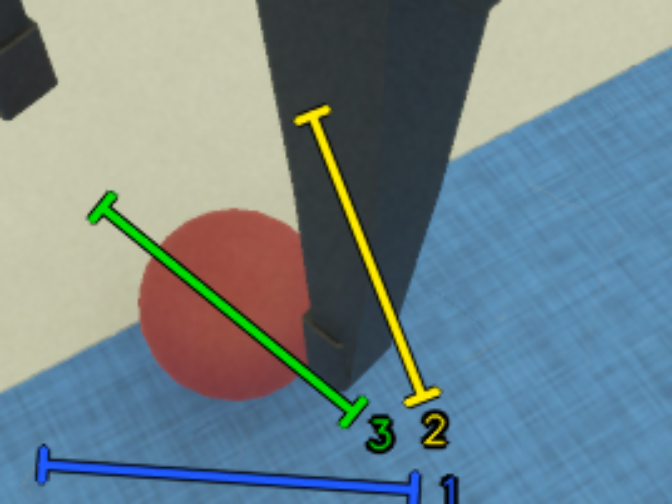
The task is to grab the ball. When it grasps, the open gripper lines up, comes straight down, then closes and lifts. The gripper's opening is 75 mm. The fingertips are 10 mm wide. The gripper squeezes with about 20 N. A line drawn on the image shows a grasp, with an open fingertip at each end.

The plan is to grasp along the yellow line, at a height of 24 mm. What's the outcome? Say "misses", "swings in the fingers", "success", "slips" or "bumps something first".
misses
